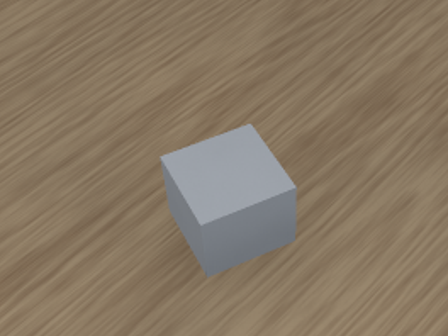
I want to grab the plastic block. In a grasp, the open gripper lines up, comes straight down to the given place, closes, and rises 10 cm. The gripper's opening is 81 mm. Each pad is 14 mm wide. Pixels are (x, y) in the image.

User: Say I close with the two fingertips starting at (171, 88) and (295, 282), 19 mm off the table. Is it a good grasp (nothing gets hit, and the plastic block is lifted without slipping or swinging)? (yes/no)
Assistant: yes
